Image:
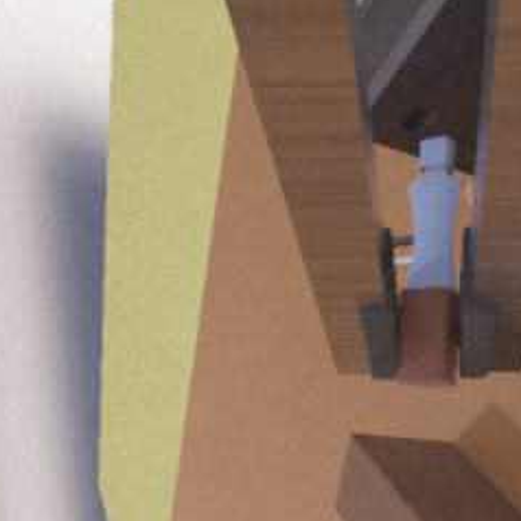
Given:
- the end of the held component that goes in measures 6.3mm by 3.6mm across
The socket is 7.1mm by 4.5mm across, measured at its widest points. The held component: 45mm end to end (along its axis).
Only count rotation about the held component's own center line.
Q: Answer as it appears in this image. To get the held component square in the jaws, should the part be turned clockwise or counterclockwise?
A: clockwise

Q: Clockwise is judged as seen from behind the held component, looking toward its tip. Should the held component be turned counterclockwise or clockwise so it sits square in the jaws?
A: clockwise

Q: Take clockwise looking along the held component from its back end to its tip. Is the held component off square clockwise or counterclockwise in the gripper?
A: counterclockwise

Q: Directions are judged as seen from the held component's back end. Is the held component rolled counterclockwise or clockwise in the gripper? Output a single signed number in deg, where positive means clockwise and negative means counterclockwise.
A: -27
